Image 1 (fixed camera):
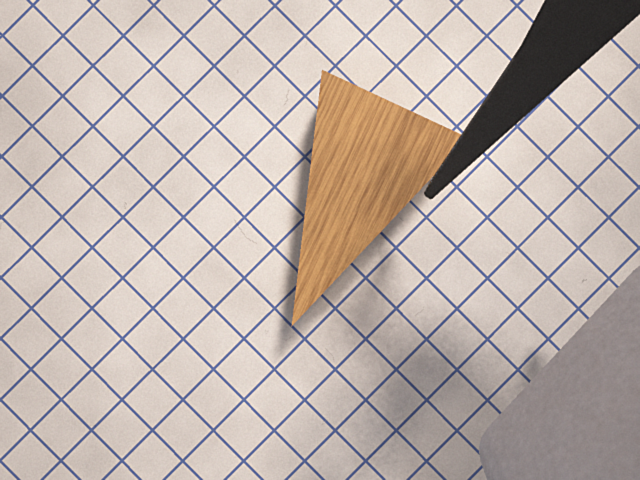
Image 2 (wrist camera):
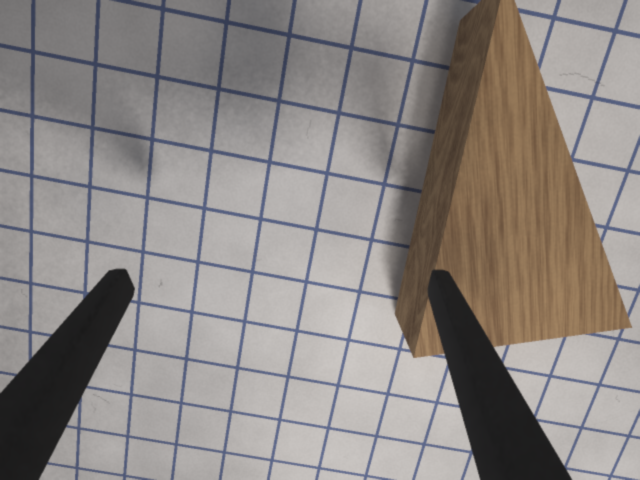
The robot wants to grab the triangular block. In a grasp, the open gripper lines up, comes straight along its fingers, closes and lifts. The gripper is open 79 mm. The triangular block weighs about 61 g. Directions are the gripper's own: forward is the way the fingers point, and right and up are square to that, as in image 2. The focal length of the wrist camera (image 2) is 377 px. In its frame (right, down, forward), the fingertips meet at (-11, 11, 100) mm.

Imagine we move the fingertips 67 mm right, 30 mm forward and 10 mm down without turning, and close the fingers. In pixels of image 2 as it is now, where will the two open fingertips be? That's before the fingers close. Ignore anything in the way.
(370, 238) and (603, 239)

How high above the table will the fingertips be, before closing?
10 mm

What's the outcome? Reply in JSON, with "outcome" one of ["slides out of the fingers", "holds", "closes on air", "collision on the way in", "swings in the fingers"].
{"outcome": "holds"}

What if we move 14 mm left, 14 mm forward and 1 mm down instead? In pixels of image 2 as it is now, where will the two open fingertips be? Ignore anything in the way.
(104, 247) and (371, 248)
